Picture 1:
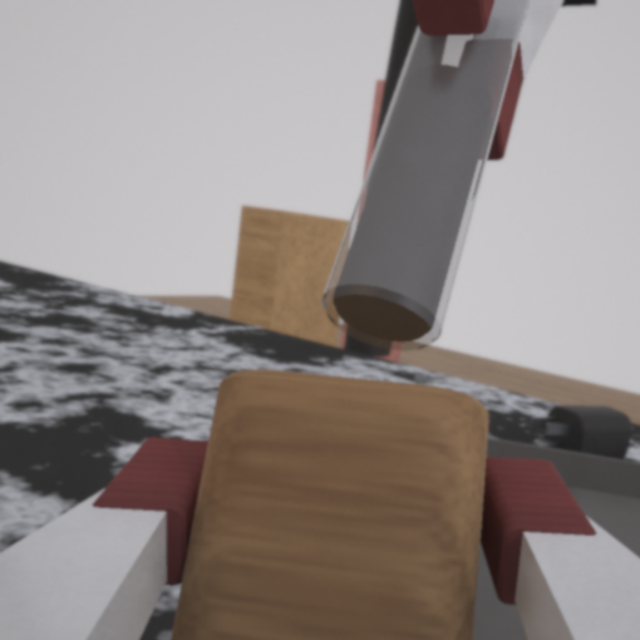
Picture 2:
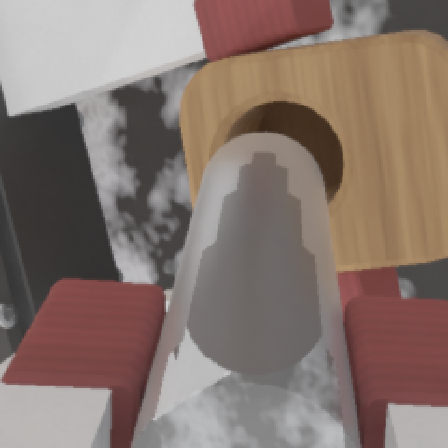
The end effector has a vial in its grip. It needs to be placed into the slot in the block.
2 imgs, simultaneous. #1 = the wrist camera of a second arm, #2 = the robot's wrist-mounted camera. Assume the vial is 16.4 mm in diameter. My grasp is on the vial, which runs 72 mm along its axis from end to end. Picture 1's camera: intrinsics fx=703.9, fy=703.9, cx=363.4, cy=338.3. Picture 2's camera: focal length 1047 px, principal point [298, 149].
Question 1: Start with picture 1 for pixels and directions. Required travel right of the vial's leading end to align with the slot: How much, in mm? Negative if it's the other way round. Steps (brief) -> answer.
Leading end at [379, 324], slot at [355, 402]
Gap along the axis ≈ 10.6 mm
Pushed straight in, it lands at [369, 402]
Its miss has a component of 13.5 px right
Scale that way ≈ 7.75 px/mm
Offset = 13.5 / 7.75 = 1.7 mm
Answer: -1.7
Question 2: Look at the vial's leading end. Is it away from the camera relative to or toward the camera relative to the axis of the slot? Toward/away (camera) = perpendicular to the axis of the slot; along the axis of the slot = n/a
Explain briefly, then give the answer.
Picture 1: leading end at [379, 324], slot at [355, 402]
Picture 2: leading end at [262, 189], slot at [280, 164]
Let g be the gap along the axis, d the offset away from picture 1's camera, and s the offset to the right in picture 1
s ≈ 1.7 mm
In picture 1 it looks 10.6 mm out along the axis: 0.98 g - 0.21 d = 10.6
In picture 2 it looks 4.0 mm out along the axis: 0.21 g - 0.87 d + 0.44 s = 4.0
Solving: g = 10.6 mm, d = -1.2 mm
Answer: Toward
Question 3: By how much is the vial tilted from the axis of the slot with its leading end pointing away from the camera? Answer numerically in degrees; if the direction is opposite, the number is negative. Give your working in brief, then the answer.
Leading end at [379, 324]
50 mm back along its center line: [461, 55]
If it were straight, that would be at [416, 17]
The difference has a component of 27.1 px away from the camera
At about 4.54 px/mm, that's 27.1 / 4.54 = 6.0 mm
Its back end leans asin(6.0 / 50) = 7° that way, so its leading end points toward the camera
Answer: -7
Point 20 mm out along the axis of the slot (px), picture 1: [374, 261]
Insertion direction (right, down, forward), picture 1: [-0.12, 0.95, -0.29]
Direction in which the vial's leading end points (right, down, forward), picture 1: [-0.28, 0.87, -0.40]
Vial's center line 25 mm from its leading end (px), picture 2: [258, 254]
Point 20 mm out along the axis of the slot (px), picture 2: [254, 186]
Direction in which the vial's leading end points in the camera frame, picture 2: [-0.02, -0.25, 0.97]
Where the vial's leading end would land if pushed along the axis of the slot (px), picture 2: [275, 177]
